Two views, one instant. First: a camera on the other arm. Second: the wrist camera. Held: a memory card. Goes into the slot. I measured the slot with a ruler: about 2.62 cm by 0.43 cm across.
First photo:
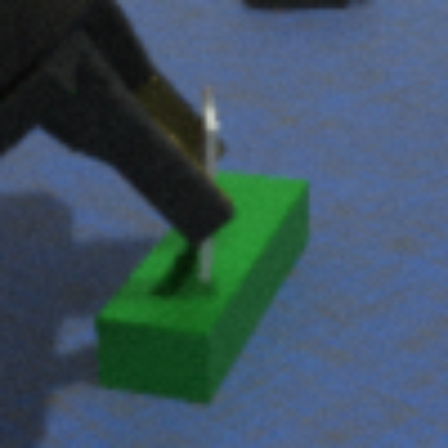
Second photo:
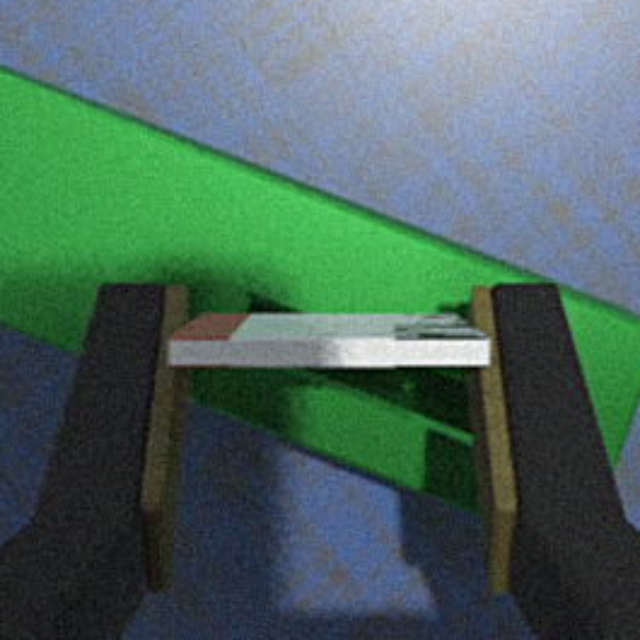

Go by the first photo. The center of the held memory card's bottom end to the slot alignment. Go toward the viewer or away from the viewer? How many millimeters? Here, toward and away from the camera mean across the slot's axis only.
4 mm toward

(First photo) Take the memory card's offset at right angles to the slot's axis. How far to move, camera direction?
4 mm toward the camera.
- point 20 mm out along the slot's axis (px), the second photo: (377,412)
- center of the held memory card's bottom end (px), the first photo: (203,254)
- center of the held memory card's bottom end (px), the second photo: (328,325)
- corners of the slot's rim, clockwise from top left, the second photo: (250,299), (508,401), (492,445), (234,342)
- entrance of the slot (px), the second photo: (371,372)
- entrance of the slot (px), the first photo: (182,265)
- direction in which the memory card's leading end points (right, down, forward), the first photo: [-0.02, 0.84, 0.54]

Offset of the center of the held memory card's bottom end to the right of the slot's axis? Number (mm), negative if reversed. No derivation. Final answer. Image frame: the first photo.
+4

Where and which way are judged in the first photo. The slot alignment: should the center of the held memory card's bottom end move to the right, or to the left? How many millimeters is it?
4 mm left

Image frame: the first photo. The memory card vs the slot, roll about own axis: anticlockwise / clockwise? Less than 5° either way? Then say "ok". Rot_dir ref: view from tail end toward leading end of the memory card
anticlockwise
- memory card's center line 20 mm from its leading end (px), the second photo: (328,340)
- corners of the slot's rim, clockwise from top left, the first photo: (193,237), (213,239), (170,296), (149,293)
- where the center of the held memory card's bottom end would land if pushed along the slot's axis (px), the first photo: (203,255)

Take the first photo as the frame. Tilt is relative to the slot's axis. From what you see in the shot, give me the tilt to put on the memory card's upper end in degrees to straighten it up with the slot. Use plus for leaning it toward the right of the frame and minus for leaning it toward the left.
-4°

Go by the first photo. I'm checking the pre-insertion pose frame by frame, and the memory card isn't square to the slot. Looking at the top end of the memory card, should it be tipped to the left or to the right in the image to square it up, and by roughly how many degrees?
To the left, about 4°
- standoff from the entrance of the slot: 0 mm
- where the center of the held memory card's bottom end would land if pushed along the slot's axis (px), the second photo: (328,325)
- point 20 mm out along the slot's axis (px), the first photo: (178,173)

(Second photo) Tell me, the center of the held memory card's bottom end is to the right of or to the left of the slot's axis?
left
